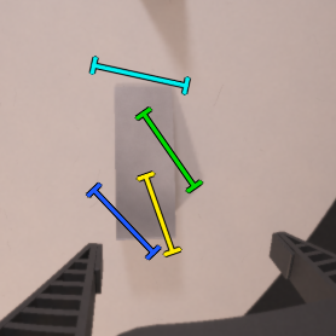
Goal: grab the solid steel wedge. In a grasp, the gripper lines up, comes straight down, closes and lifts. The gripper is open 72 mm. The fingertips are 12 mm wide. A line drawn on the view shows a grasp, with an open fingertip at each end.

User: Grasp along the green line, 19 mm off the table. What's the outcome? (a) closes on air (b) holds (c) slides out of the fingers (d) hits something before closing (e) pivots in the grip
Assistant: c
